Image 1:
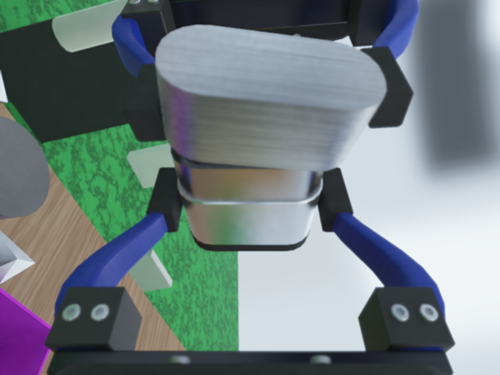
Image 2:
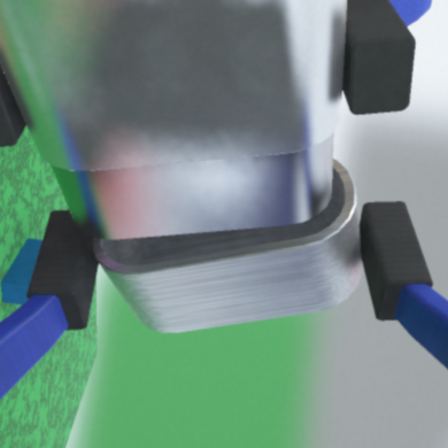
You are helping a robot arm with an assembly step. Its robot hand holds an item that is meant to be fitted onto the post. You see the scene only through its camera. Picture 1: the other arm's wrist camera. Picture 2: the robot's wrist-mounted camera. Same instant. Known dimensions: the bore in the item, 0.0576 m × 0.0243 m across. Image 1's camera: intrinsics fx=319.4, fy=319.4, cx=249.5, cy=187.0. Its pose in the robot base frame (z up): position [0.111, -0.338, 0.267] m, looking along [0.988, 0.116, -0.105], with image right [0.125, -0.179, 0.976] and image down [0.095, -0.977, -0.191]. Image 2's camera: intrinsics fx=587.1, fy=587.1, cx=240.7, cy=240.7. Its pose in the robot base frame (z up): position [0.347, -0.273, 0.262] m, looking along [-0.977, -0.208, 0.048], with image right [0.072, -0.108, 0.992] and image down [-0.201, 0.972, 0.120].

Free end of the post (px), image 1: (249, 143)
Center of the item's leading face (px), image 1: (259, 132)
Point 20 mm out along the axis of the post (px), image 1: (249, 98)
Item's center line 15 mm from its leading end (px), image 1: (266, 99)
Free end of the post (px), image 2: (201, 193)
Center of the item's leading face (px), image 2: (218, 209)
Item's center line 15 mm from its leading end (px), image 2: (233, 248)
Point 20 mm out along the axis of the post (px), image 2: (212, 253)
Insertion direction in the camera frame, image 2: [-0.08, -0.67, -0.74]
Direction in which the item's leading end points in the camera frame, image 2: [-0.21, -0.60, -0.77]
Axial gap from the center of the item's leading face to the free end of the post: 7.0 mm
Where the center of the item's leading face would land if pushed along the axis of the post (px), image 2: (215, 187)
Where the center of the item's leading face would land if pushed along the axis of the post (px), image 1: (258, 147)
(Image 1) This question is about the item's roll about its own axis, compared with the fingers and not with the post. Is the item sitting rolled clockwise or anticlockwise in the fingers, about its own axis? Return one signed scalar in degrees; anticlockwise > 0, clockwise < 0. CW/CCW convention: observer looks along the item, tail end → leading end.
-1
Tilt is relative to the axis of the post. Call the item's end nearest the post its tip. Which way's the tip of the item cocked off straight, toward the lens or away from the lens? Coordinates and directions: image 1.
Away
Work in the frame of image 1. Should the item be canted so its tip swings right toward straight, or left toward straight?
Right
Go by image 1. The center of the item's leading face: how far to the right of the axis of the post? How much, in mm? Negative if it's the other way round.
3.2
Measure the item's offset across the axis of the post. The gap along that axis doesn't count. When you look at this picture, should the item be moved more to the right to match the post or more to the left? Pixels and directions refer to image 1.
left
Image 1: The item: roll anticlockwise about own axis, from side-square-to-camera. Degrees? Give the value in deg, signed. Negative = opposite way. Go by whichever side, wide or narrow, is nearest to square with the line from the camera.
10
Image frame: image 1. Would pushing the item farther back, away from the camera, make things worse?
No
